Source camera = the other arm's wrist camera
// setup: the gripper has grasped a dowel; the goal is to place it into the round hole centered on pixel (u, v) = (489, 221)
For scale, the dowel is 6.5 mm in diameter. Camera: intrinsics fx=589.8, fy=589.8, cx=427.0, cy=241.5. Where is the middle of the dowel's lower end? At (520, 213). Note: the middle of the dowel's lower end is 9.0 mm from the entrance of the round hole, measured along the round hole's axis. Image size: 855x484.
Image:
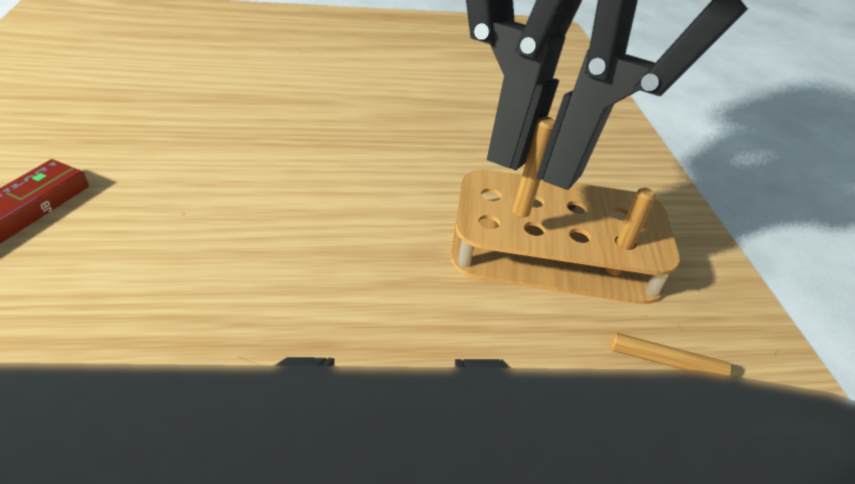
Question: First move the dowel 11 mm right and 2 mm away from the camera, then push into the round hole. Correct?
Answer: Not yet. That move goes the wrong way. Swing the dowel's upper end 2° away from the camera, pivoting on its bottom. Shift the dowel 11 mm left and 2 mm away from the camera. Then push it straight in.
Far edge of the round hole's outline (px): (490, 215)
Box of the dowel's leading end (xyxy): [514, 209, 527, 217]
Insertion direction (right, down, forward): [-0.09, 0.74, 0.67]
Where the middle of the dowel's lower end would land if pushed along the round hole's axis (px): (516, 232)
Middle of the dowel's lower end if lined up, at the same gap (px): (493, 203)
